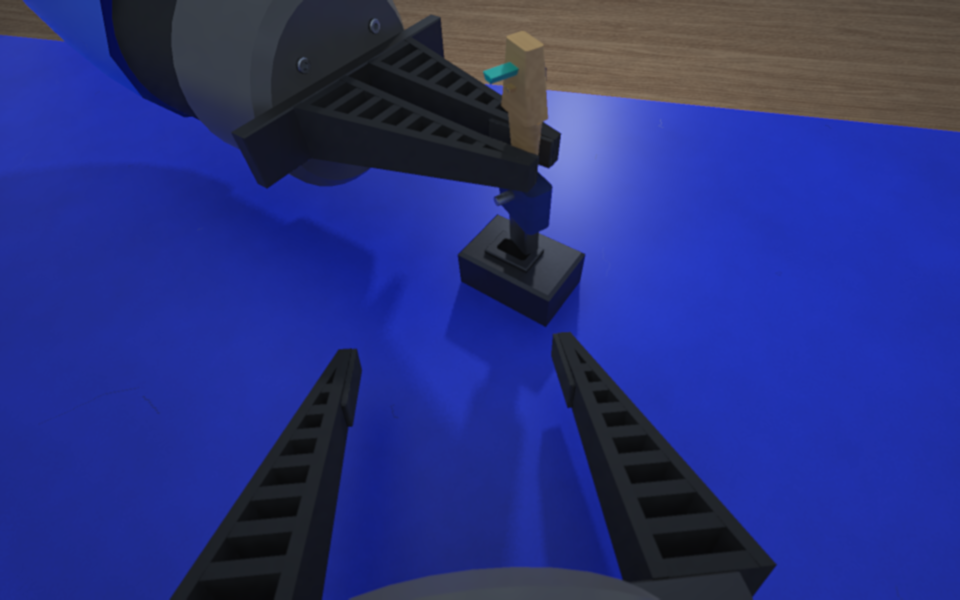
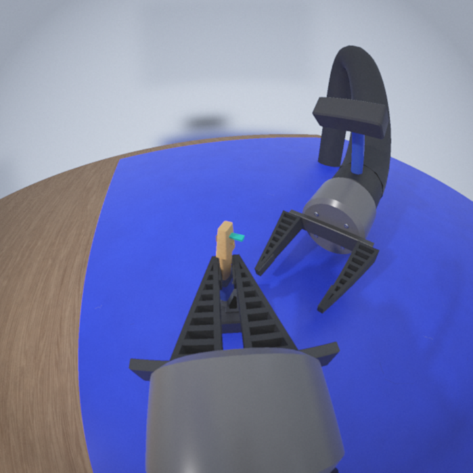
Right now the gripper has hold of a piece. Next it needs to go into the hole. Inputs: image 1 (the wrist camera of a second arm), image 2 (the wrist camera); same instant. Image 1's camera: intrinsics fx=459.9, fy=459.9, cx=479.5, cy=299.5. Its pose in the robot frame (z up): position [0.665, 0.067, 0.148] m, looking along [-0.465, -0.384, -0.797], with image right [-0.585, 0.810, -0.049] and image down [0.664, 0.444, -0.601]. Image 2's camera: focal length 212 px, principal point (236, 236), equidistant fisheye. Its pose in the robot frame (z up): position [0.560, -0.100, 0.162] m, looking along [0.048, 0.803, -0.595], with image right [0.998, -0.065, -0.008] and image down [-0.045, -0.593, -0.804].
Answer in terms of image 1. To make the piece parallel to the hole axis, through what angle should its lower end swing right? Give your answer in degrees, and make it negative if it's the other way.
-1.4
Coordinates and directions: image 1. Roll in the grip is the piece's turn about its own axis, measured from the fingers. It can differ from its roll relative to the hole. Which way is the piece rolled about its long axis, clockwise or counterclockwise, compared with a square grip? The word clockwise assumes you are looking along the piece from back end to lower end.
clockwise
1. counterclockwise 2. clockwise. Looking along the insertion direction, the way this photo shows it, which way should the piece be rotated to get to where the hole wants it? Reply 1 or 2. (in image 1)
1
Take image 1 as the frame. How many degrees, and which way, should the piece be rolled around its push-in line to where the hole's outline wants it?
25.6° counterclockwise.
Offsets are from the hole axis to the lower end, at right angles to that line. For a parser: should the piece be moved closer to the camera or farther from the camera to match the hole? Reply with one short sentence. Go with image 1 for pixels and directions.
It should be moved closer to the camera.
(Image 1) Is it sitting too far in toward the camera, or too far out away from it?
Too far out away from it
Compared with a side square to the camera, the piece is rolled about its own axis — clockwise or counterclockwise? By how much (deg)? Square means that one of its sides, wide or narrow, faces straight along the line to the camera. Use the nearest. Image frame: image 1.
counterclockwise, 32.0 deg
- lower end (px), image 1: (523, 243)
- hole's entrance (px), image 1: (514, 249)
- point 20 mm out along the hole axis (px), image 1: (514, 209)
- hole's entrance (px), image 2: (232, 302)
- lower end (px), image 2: (227, 301)
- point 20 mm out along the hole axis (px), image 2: (232, 286)
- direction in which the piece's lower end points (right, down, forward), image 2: [-0.01, 0.80, 0.61]
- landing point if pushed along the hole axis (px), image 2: (227, 301)
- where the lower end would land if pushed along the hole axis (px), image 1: (523, 243)
